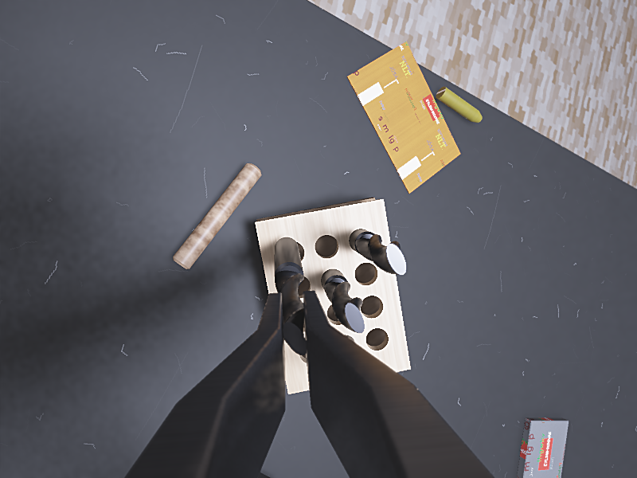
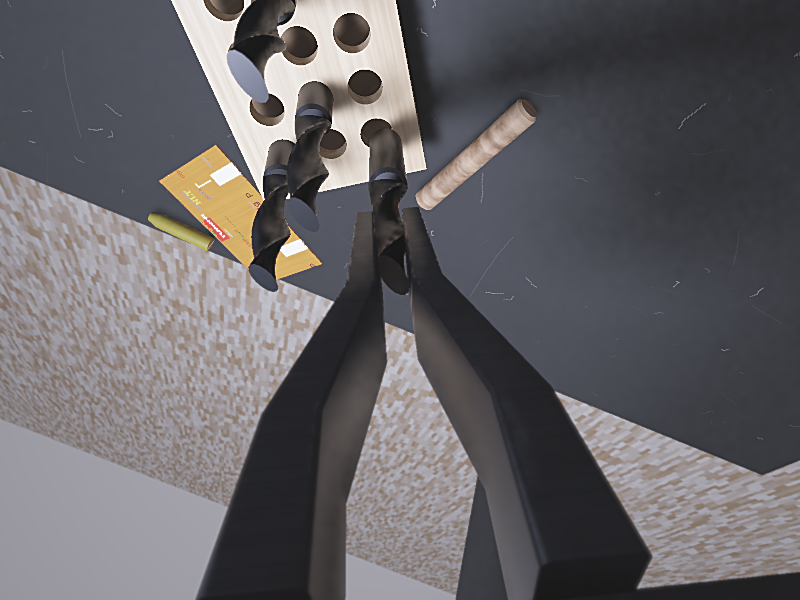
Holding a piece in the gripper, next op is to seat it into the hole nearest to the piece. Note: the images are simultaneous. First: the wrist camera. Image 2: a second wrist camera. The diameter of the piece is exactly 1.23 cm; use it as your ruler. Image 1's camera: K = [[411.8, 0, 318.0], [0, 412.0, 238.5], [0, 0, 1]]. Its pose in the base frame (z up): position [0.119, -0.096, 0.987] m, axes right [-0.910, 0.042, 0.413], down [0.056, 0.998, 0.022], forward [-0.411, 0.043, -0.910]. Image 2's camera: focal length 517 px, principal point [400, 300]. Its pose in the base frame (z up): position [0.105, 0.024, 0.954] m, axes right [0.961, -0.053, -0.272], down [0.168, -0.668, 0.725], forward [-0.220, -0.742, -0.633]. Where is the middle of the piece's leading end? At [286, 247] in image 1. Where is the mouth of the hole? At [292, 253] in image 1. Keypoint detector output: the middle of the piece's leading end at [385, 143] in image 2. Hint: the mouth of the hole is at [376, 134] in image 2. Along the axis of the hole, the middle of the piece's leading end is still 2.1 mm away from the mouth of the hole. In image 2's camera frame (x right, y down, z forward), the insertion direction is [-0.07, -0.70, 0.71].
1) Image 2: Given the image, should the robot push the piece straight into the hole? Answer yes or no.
No. Tilt the piece's tail end 10.1 degrees away from the viewer, pivoting on its leading end. Shift the piece 3.0 mm to the left and 3.2 mm toward the viewer. Then push it straight in.
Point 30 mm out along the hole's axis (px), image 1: [293, 261]
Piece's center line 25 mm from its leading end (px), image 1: [287, 263]
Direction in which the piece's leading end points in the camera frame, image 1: [-0.10, -0.26, 0.96]
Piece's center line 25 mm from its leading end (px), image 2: [387, 167]
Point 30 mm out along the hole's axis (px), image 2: [380, 176]
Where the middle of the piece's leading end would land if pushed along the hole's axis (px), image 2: [385, 140]
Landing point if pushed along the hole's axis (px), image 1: [286, 247]

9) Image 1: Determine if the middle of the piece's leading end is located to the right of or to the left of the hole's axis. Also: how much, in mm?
3.2 mm left

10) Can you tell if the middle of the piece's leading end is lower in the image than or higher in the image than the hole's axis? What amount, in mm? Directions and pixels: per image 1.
3.1 mm higher

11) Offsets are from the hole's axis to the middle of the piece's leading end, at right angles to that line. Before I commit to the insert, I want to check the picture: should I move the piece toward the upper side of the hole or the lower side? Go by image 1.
Move it toward the lower side in the picture.
